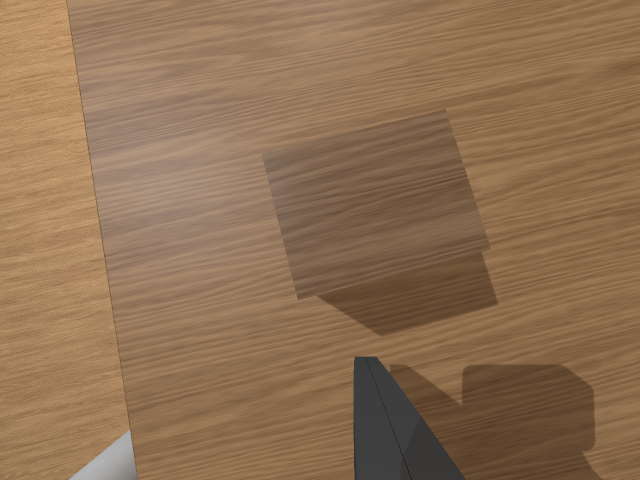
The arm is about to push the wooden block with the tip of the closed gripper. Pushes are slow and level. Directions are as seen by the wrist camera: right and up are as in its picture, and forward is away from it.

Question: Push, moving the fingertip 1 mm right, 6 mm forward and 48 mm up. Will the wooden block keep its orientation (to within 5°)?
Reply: Yes
